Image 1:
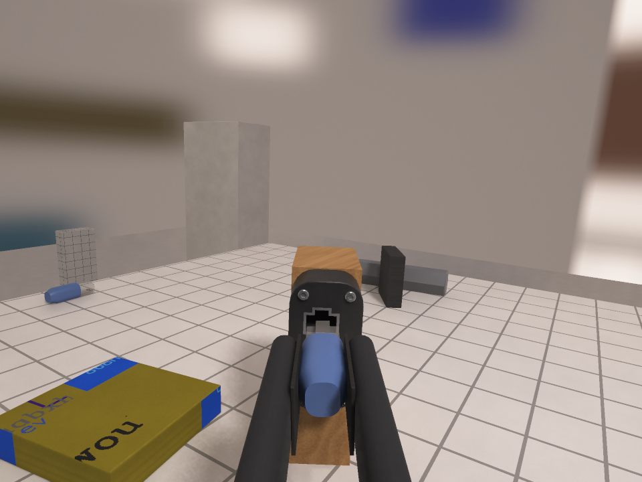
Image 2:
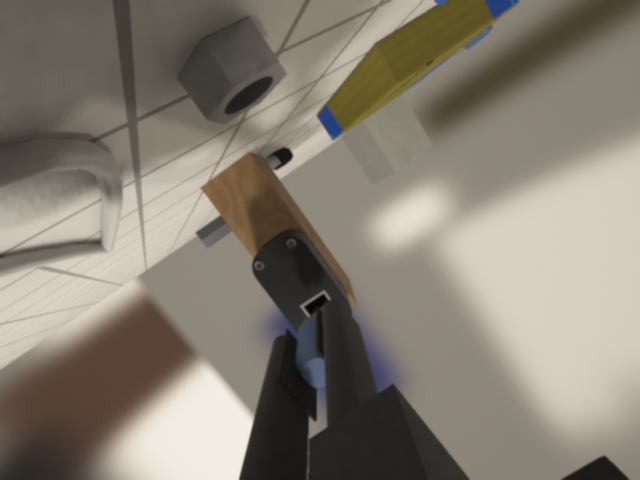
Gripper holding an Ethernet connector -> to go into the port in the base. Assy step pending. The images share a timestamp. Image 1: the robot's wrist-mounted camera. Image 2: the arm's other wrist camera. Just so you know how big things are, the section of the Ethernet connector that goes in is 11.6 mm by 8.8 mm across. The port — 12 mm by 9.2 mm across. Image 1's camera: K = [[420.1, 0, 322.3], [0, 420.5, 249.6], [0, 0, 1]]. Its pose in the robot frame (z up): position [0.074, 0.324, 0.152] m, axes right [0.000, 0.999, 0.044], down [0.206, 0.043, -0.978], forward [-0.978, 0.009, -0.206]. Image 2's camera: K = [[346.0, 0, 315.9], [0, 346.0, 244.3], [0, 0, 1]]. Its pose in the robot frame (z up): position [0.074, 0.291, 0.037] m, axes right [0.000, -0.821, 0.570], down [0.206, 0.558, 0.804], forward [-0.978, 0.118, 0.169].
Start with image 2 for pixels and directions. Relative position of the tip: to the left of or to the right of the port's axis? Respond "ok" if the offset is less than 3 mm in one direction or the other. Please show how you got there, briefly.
Tip at [317, 318], port at [317, 305]
Gap along the axis ≈ 12.4 mm
Pushed straight in, it lands at [317, 307]
Its miss has a component of 0.0 px to the right
Scale that way ≈ 2.08 px/mm
Offset = 0.0 / 2.08 = 0.0 mm
So: ok
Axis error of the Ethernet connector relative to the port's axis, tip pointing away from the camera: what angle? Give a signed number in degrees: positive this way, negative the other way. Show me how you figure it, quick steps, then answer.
If it were straight, the Ethernet connector would be seen about 24° from end-on
It's seen about 24° from end-on
Its rear end leans 24 - 24 = 0°
So: 0
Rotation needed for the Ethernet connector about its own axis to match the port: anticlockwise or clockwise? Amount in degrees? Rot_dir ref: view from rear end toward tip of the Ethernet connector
Clockwise, 3°
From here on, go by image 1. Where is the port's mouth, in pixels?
[321, 324]
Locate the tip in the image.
[322, 334]
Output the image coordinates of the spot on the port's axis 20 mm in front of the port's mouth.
[321, 345]
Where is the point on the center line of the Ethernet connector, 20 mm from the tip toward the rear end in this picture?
[322, 359]
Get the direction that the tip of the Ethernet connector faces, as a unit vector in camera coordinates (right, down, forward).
[0.00, -0.21, 0.98]
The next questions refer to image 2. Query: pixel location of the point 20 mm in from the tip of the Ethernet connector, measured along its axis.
[317, 339]
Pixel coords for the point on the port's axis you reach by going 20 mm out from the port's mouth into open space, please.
[317, 323]
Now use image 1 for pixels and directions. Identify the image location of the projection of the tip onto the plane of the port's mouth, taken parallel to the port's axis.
[322, 322]
